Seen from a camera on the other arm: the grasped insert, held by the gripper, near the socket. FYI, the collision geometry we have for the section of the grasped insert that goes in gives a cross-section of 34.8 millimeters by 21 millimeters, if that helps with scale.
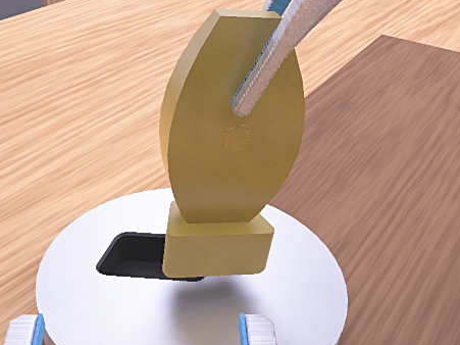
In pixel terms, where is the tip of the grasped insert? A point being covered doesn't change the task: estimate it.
[208, 257]
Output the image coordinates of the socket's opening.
[153, 254]
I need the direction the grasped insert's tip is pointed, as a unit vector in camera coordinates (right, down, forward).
[-0.08, 0.78, 0.62]
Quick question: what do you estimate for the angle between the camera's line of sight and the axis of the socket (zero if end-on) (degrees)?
49
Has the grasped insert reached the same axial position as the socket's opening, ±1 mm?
No
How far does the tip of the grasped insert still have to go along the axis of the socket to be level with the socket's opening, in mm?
8.6 mm
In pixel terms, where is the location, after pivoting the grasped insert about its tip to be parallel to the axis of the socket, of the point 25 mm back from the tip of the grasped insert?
[214, 196]
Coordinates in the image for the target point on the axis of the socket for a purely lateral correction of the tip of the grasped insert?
[153, 236]
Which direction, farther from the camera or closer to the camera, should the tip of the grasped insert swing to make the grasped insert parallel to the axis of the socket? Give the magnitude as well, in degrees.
4° farther
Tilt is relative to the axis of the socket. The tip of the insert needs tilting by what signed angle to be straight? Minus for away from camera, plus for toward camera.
-4°
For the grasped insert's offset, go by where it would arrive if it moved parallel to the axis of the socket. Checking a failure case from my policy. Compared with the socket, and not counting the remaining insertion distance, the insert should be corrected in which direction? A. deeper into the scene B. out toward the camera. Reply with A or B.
A
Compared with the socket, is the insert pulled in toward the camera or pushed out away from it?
Pulled in
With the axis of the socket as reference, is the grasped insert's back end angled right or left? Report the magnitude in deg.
3° right
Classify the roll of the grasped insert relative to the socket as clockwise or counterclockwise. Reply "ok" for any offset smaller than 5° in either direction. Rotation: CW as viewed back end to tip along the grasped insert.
Counterclockwise
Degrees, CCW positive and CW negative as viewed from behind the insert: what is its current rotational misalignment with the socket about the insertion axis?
14°
